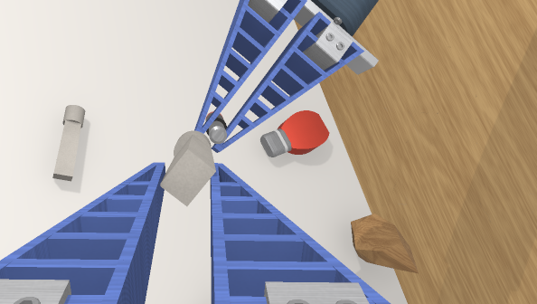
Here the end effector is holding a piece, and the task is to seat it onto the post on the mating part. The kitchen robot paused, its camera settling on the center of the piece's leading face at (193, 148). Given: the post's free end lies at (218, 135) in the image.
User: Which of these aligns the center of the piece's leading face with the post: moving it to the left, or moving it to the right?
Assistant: Right

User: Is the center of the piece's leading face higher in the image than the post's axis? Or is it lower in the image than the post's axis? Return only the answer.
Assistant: Lower

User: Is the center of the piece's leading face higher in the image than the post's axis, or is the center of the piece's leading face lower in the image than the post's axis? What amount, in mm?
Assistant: Lower, 6.3 mm

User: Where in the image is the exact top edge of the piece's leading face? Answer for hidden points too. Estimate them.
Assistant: (193, 130)

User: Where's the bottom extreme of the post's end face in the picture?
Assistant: (218, 141)

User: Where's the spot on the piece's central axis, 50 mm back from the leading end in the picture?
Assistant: (189, 167)

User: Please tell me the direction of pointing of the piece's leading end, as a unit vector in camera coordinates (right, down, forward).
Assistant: [-0.01, -0.19, 0.98]

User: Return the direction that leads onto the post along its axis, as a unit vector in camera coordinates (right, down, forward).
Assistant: [-0.01, -0.19, 0.98]

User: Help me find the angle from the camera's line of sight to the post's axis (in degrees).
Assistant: 7 degrees

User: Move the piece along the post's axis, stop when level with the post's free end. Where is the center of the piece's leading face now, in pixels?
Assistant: (193, 148)
